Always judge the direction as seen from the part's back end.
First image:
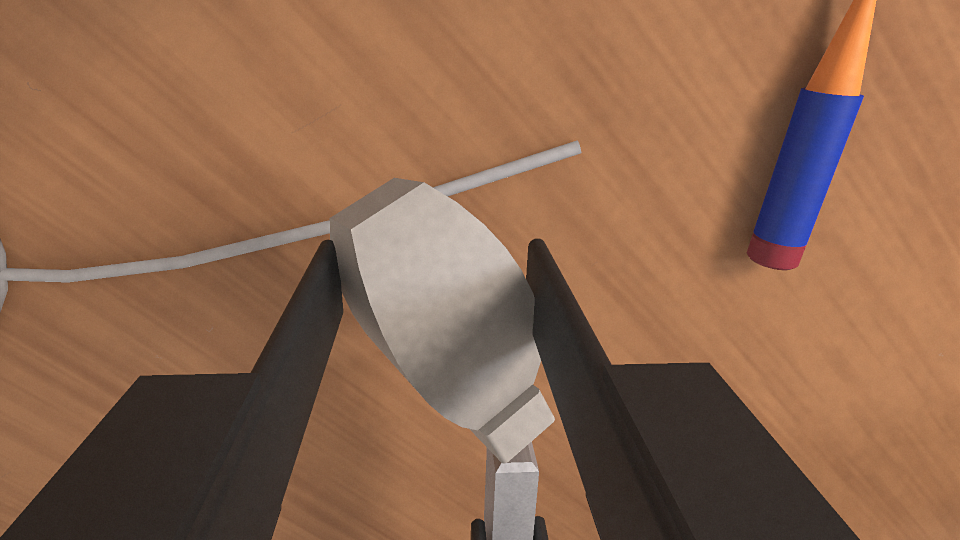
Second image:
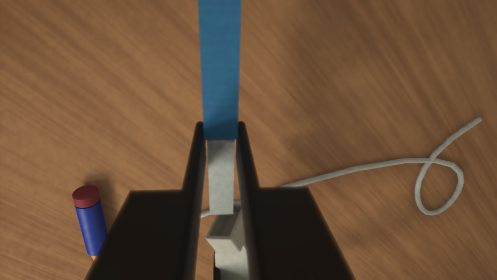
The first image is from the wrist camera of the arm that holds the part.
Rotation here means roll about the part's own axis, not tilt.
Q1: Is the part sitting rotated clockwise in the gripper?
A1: no
